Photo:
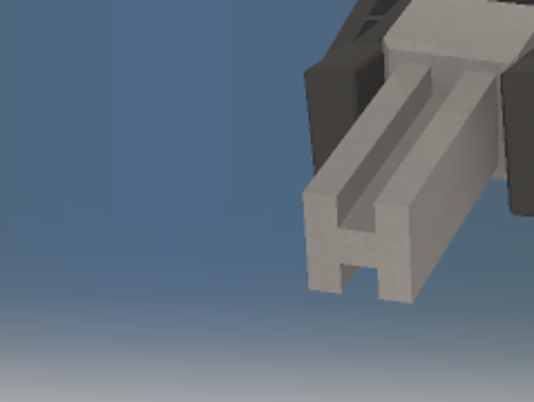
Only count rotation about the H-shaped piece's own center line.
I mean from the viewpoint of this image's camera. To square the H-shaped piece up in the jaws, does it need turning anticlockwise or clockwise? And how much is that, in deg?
Anticlockwise, 6°
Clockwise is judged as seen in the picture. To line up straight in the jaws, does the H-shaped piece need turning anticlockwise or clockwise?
Anticlockwise
